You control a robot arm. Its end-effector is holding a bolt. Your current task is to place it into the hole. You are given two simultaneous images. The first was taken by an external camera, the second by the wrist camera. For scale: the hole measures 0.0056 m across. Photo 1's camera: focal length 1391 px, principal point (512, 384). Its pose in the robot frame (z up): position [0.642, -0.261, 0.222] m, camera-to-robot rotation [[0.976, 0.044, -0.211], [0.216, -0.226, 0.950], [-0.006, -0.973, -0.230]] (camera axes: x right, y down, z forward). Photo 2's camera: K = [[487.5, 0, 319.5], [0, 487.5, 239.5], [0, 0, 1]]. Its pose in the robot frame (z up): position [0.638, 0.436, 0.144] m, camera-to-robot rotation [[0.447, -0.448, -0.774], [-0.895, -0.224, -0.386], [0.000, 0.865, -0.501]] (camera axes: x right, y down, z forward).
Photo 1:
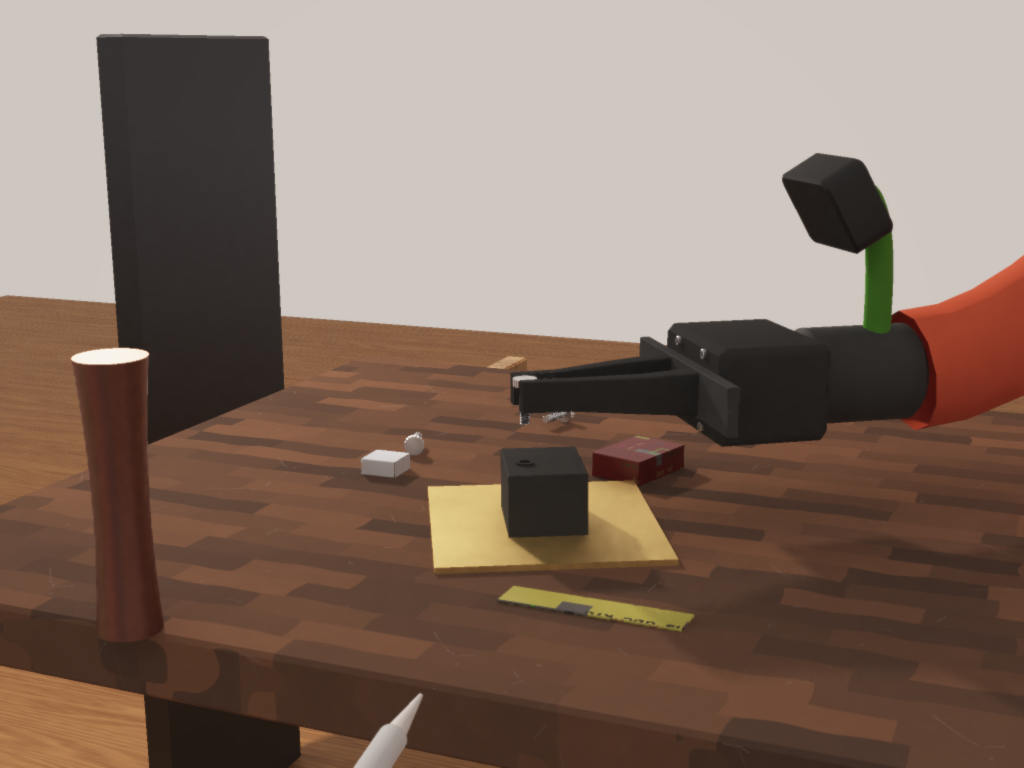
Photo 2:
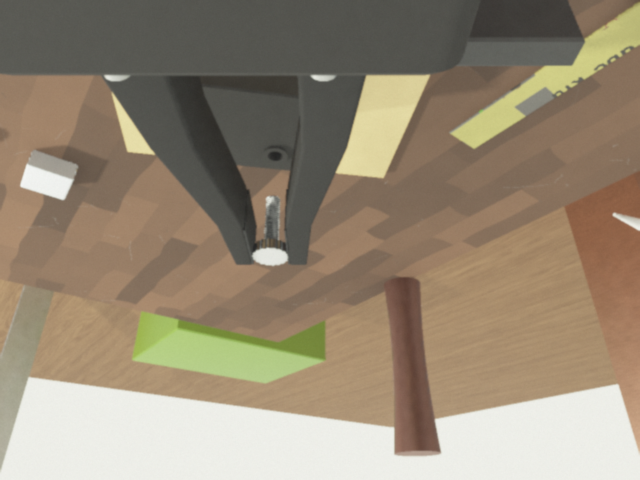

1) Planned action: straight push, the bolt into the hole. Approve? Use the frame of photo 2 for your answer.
Yes. It's lined up and straight, so push it straight in.
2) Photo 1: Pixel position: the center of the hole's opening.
(524, 461)
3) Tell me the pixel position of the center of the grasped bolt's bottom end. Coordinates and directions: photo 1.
(524, 423)
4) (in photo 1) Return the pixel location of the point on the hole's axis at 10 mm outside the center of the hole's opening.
(524, 442)
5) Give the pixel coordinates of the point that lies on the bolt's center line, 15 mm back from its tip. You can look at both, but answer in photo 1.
(524, 394)
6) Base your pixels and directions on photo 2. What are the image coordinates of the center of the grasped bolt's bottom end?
(273, 199)
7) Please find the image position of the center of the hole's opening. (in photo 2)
(275, 156)
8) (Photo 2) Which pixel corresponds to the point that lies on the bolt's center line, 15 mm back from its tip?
(271, 235)
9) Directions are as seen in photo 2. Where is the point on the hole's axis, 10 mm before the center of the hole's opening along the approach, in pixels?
(274, 177)
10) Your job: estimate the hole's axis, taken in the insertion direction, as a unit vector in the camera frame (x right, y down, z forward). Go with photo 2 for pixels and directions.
[0.00, -0.87, 0.50]
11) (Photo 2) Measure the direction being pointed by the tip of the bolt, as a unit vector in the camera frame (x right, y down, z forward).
[-0.01, -0.86, 0.50]
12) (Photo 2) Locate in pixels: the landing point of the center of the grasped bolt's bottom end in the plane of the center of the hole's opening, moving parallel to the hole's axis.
(275, 156)
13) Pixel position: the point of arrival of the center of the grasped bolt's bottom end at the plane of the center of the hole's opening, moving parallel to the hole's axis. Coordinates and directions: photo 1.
(525, 461)
